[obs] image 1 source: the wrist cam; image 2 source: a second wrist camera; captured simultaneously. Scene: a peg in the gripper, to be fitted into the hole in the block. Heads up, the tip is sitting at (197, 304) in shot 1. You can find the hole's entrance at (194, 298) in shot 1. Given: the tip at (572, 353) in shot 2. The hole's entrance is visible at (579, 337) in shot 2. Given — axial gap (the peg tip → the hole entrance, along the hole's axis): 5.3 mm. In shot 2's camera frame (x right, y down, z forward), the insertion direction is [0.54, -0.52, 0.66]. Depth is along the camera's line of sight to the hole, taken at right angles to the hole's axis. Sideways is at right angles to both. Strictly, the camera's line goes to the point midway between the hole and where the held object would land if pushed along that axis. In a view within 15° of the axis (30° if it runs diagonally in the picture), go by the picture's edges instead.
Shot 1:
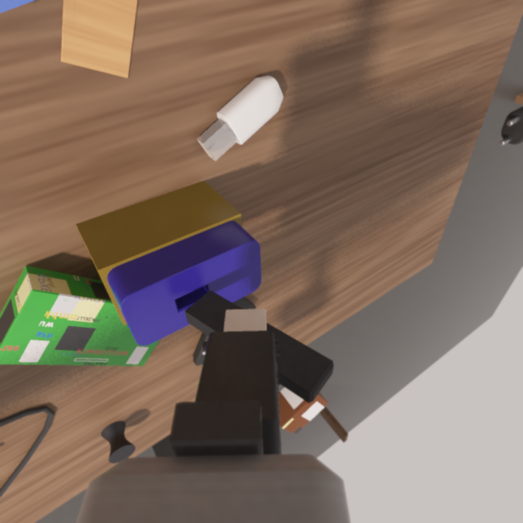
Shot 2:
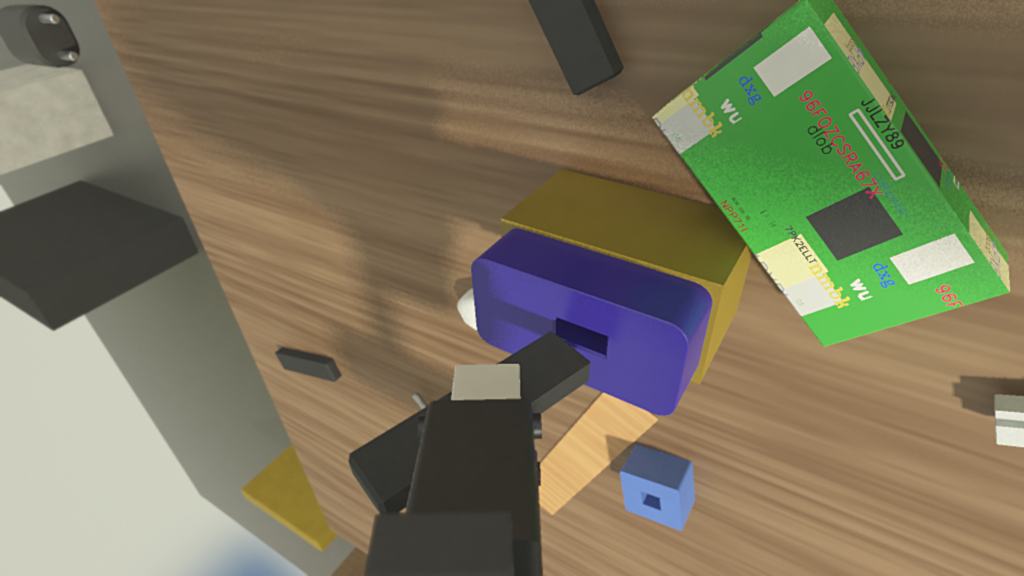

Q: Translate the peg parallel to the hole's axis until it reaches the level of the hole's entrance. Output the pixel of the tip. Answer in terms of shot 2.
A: (581, 341)

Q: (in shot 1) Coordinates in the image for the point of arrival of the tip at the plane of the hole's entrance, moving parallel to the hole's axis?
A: (191, 297)

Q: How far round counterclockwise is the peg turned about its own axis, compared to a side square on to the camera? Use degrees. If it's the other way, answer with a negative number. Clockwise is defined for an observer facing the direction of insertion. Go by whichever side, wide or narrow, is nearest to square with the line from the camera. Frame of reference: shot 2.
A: 33

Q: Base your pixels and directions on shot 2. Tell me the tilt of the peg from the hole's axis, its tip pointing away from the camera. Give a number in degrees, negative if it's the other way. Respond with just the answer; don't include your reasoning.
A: -9

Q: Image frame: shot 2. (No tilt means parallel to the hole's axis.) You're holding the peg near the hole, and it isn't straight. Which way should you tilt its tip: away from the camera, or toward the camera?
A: away

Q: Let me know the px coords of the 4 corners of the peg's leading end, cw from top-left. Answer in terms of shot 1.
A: (185, 310), (207, 292), (208, 300), (187, 318)

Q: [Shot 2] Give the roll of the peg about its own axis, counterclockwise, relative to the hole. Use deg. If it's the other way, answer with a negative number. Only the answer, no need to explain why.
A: -2

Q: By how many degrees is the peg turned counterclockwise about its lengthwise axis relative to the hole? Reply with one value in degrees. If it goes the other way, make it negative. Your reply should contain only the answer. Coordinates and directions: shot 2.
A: -2

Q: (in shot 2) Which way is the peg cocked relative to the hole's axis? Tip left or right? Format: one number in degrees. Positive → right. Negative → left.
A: 16

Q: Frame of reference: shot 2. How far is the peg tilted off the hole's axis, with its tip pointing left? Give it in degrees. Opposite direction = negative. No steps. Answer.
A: -16

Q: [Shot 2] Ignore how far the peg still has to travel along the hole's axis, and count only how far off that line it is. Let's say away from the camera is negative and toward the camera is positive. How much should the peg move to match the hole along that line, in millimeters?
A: +0.7 mm

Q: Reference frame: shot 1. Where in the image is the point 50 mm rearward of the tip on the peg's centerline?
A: (298, 367)

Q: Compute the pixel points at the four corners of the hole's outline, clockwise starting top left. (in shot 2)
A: (554, 318), (605, 337), (604, 357), (554, 337)

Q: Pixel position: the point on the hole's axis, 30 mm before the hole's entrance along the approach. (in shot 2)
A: (519, 413)

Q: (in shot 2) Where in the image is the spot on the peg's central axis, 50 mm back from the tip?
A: (405, 461)

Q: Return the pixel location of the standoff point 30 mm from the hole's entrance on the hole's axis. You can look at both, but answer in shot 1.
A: (229, 347)

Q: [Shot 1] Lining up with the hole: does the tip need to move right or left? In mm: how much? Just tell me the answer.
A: Right, 0.5 mm
